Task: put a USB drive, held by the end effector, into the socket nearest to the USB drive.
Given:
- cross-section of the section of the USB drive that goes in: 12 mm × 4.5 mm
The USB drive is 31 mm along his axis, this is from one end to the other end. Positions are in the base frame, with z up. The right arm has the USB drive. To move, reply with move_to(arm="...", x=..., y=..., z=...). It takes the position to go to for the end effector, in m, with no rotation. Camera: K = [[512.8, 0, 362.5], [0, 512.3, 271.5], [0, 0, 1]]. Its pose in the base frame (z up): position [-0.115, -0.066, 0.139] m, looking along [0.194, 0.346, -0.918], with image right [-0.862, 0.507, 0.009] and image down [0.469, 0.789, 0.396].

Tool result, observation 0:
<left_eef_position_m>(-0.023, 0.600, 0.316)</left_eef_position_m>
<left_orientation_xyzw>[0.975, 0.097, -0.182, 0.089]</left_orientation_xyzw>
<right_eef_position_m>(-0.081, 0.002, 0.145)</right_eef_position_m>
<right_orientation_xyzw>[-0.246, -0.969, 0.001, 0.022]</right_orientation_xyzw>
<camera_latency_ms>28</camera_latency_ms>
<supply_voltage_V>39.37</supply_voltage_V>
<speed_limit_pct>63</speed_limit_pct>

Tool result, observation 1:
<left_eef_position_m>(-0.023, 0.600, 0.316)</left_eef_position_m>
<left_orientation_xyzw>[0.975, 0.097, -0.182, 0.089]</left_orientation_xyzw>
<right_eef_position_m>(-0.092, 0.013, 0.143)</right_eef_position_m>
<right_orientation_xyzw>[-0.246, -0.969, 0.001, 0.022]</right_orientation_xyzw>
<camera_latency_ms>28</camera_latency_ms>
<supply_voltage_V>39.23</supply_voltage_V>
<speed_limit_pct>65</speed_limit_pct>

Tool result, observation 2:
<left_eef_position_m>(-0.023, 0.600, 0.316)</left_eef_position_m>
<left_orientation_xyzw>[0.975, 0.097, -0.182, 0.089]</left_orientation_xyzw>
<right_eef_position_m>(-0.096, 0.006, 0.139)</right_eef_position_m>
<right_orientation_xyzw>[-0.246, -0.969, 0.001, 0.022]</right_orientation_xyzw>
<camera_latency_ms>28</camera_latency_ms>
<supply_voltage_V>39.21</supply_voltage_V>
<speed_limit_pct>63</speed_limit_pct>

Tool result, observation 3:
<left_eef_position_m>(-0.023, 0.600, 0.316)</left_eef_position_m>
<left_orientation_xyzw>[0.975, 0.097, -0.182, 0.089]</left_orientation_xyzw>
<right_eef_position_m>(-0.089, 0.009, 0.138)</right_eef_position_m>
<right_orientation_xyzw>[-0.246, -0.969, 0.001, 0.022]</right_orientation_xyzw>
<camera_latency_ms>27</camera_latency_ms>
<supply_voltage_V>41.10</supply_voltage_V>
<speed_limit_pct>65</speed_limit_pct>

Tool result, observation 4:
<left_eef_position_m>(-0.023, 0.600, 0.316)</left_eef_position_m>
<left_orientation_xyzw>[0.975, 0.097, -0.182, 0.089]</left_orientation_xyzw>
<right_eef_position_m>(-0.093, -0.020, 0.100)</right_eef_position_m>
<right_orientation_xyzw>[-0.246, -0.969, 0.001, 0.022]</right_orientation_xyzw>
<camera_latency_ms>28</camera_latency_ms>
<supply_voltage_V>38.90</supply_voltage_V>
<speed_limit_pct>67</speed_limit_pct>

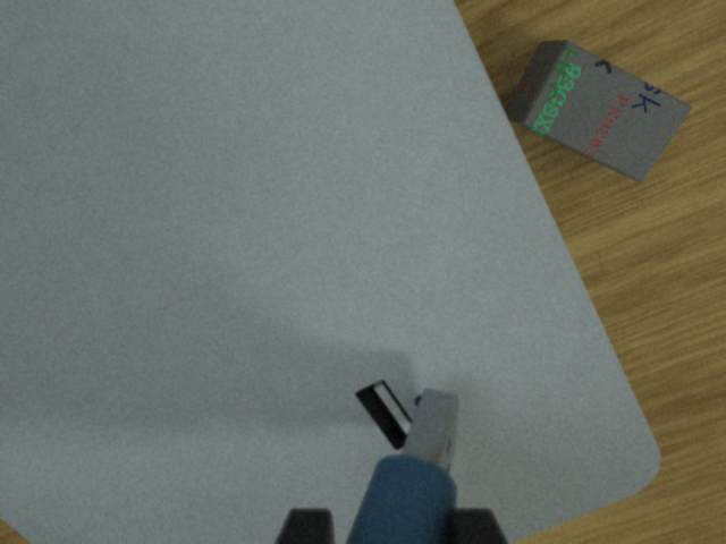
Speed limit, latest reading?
67%
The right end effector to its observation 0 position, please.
move_to(arm="right", x=-0.081, y=0.002, z=0.145)
